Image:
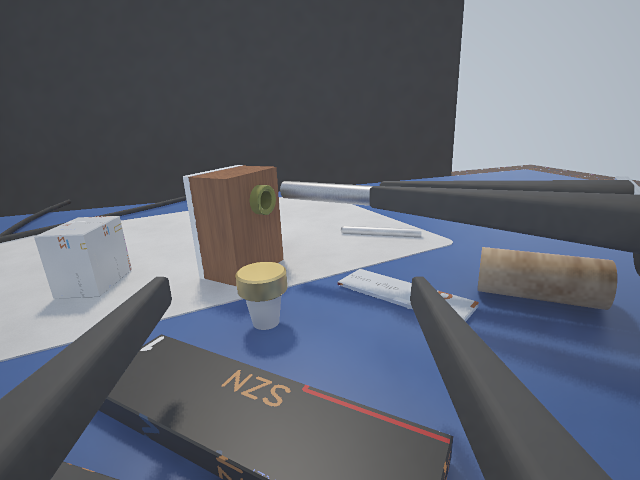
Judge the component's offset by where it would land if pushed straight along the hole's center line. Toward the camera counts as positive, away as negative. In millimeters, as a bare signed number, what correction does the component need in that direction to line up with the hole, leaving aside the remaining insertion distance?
9.7

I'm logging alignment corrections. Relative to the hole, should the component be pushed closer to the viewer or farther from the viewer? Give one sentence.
It should be pushed closer to the viewer.

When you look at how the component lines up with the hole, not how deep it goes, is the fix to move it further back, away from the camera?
No

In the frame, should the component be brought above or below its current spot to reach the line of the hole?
Below
